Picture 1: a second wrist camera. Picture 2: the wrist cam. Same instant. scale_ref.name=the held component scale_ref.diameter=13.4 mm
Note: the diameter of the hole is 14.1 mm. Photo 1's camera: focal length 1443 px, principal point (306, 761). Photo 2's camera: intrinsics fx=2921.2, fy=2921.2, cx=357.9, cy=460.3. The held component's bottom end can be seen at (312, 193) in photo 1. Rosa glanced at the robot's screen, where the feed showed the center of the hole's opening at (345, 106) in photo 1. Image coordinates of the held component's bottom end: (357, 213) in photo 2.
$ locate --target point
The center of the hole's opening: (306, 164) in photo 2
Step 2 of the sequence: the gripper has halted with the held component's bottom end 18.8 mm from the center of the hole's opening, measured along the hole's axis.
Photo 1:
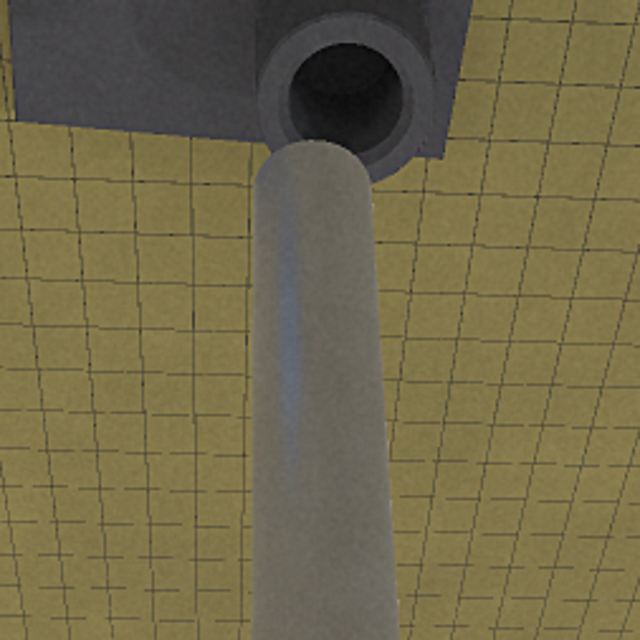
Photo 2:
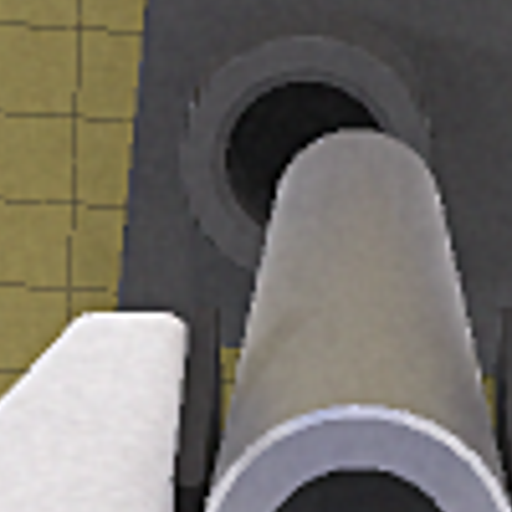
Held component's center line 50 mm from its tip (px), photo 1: (322, 534)
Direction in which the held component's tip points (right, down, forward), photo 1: [-0.02, -0.85, 0.53]
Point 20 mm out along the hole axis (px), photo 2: (302, 213)
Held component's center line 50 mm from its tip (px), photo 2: (357, 312)
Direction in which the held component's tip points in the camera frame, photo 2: [0.00, -0.21, 0.98]
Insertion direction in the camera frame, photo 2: [0.00, -0.29, 0.96]
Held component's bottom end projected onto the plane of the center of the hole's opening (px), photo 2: (357, 166)
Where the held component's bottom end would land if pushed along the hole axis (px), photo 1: (309, 105)
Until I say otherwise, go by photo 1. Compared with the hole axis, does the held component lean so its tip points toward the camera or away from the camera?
Toward
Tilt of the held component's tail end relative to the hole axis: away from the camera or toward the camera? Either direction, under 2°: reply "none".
Away
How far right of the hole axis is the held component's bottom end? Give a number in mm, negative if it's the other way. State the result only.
-4.4
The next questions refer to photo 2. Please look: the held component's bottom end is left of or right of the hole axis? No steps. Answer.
Right
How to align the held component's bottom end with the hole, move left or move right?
Left
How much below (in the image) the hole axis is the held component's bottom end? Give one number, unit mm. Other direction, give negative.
0.2
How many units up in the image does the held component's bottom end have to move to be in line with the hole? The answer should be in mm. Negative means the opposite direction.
0.2
